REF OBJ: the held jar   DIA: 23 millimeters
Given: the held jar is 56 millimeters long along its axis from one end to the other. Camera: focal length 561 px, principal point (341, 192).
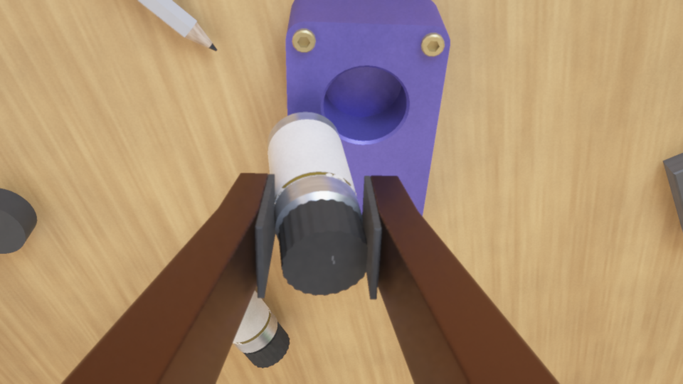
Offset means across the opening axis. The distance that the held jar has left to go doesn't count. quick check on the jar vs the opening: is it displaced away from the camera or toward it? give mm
away from the camera, 8 mm

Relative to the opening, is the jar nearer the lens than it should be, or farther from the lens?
Farther

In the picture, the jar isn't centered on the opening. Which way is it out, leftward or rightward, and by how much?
Leftward, 20 mm

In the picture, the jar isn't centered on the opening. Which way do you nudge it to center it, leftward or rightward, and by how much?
Rightward, 20 mm

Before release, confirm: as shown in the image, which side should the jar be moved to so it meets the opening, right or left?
Right

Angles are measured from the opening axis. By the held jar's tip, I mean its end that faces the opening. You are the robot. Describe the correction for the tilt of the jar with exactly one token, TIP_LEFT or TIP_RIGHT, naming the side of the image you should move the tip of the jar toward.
TIP_RIGHT

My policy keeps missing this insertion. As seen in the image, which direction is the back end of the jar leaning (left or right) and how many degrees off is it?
Right, 8 degrees

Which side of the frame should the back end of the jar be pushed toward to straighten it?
Left
